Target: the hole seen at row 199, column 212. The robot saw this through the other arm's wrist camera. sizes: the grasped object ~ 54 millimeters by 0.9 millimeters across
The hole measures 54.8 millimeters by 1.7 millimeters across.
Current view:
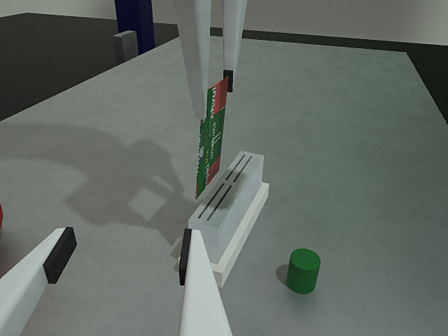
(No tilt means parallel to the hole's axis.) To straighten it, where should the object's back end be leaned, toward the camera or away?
It should be leaned toward the camera.
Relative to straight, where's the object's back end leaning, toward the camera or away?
It's leaning away from the camera.
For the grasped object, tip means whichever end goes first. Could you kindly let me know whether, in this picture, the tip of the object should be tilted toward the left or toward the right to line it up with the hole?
The tip should be tilted toward the right.
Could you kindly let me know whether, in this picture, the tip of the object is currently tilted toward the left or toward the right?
The tip is tilted toward the left.
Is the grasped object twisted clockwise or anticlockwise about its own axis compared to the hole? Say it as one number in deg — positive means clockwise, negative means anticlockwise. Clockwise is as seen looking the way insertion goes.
-3
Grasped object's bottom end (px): (208, 183)
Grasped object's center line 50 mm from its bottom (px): (212, 129)
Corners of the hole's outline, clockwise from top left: (222, 183), (224, 183), (199, 217), (197, 217)
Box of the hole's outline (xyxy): [197, 183, 224, 217]
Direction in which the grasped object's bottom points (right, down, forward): [-0.10, 0.88, 0.47]
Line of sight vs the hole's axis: 54 degrees
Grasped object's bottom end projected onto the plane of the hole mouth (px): (208, 198)
